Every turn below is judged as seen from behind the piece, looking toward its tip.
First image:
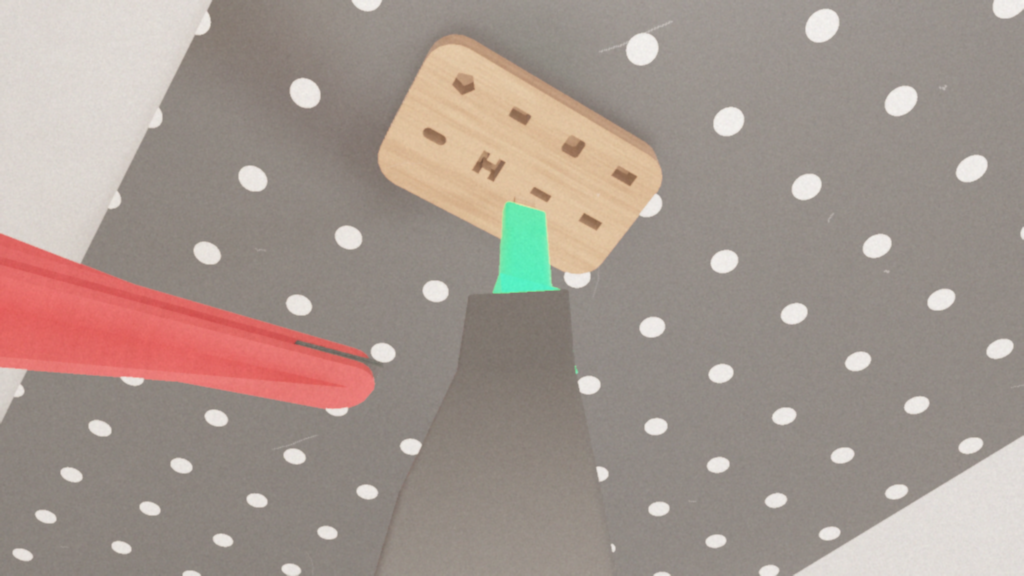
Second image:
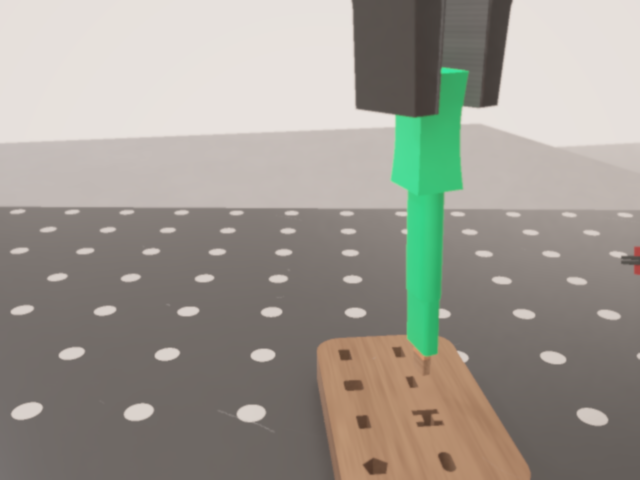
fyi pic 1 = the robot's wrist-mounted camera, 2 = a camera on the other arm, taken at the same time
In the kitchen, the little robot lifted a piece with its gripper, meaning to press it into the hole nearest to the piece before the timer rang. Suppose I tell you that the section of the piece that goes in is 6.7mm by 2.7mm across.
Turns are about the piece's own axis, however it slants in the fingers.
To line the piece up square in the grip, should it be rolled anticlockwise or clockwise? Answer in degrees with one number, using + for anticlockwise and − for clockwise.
+22
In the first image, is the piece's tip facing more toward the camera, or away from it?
away
